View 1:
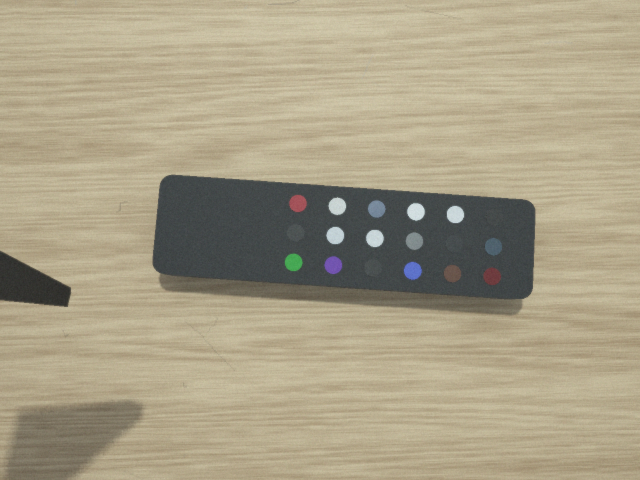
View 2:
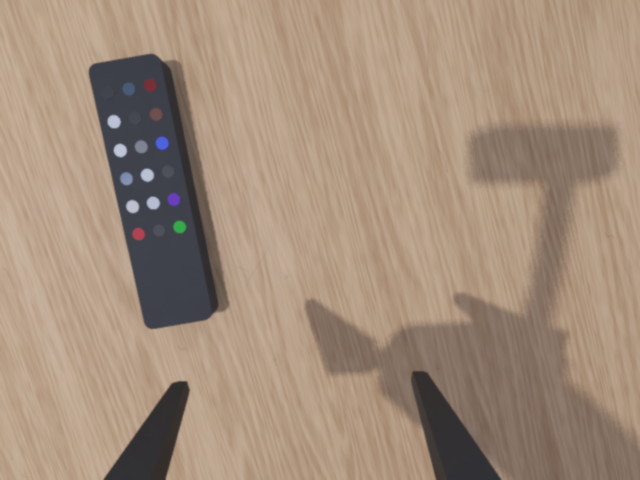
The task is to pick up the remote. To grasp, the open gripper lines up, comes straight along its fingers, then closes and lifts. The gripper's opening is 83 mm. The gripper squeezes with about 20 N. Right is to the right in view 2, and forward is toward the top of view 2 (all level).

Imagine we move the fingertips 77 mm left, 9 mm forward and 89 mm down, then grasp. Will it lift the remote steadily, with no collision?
Yes
